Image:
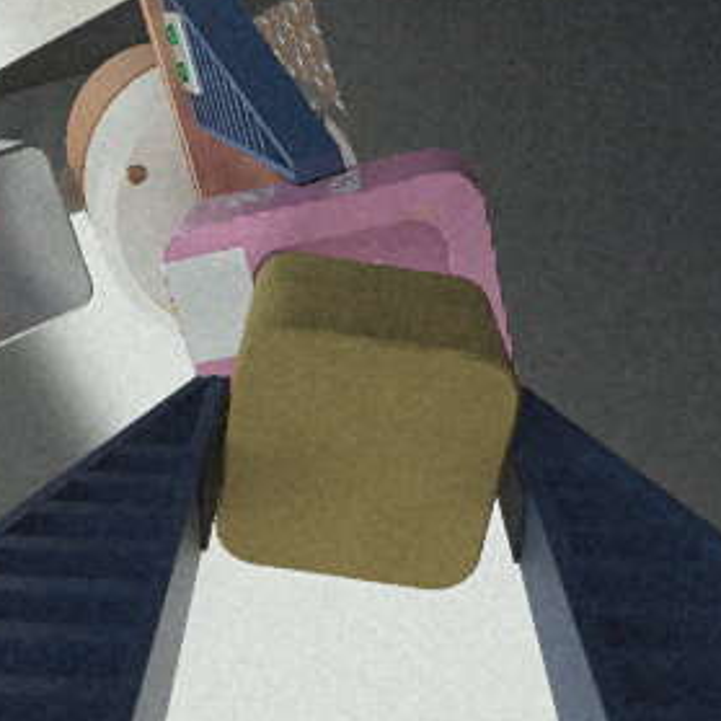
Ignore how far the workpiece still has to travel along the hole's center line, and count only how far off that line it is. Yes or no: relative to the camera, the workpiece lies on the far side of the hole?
No
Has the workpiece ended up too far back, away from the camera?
No
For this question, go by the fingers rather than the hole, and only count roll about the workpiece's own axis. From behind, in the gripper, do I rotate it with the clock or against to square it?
against
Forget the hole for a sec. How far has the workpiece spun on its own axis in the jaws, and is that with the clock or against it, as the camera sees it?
7 degrees with the clock
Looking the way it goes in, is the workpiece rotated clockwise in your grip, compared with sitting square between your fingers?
Yes
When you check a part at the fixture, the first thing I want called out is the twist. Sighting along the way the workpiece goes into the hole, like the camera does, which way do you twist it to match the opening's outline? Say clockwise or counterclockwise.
counterclockwise
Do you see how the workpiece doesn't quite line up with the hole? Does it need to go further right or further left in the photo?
It needs to go further right.
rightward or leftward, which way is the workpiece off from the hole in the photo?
leftward
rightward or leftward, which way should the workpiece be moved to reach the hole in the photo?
rightward
